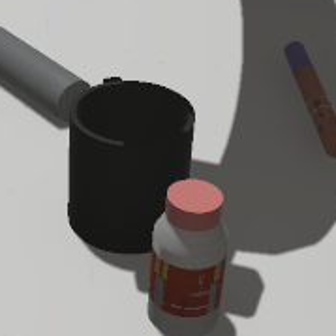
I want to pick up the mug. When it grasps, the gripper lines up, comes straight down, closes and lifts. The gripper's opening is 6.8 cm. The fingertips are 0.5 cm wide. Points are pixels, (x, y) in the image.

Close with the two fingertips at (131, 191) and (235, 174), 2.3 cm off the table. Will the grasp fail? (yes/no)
no
